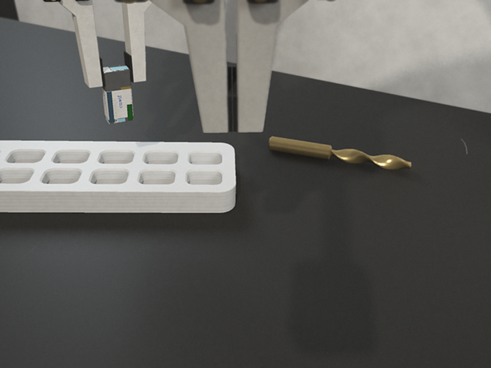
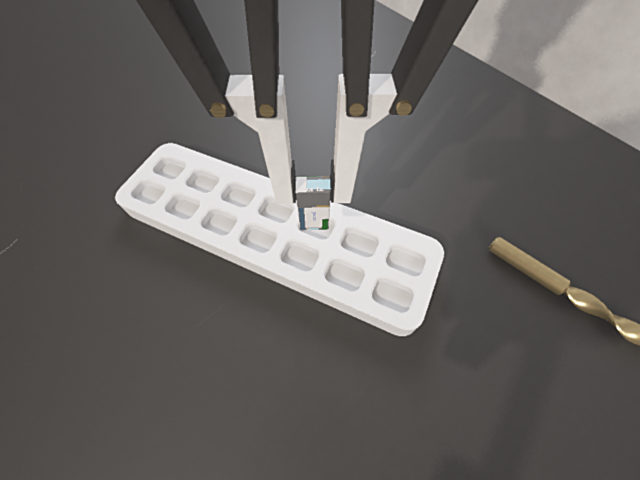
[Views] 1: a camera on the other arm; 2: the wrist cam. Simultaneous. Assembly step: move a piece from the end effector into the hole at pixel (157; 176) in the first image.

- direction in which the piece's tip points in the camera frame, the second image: [0.00, 0.48, 0.88]
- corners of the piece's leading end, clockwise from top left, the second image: x=300, y=216, x=327, y=215, x=328, y=229, x=299, y=230
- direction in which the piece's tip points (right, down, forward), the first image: [-0.06, 0.83, 0.55]
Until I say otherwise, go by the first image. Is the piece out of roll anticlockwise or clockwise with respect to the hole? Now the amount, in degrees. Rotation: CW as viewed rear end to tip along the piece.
27° anticlockwise
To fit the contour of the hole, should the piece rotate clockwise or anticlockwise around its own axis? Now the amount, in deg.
27° clockwise
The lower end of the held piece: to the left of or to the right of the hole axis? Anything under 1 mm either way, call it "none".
left
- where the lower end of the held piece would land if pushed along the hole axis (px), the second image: x=316, y=255
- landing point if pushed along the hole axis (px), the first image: x=126, y=172
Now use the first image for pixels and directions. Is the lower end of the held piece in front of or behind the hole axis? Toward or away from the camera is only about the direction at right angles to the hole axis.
behind
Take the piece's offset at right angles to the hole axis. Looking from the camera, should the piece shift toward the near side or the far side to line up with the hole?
Near side
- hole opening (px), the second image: x=344, y=273
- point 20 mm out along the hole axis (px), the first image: x=155, y=150
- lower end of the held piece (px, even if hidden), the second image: x=314, y=222
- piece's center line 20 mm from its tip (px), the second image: x=313, y=200
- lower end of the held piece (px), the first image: x=119, y=119
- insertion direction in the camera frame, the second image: [0.03, 0.48, 0.88]
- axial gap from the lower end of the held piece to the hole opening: 39 mm
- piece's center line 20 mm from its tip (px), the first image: x=116, y=88
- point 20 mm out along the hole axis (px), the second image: x=345, y=260
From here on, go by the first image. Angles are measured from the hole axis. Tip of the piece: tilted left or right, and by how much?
Left by 2°
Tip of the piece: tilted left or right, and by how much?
Left by 2°
